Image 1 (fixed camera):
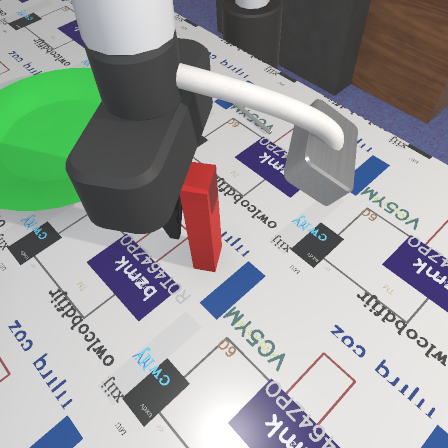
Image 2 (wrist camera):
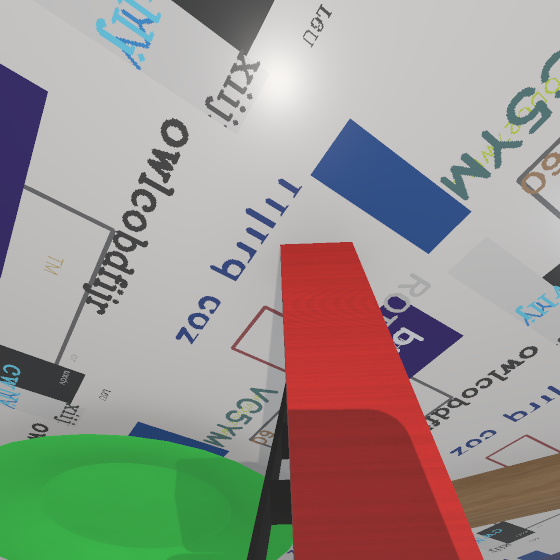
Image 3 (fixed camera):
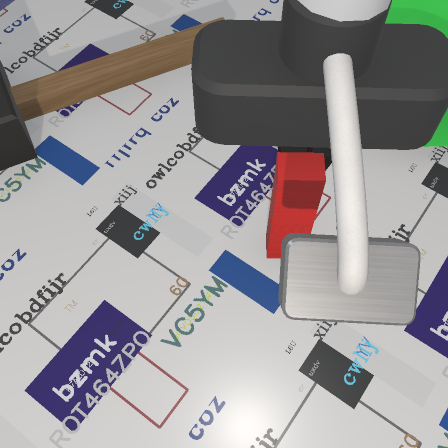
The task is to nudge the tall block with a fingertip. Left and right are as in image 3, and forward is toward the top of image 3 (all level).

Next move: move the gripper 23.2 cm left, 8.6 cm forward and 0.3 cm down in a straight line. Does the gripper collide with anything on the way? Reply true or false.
true
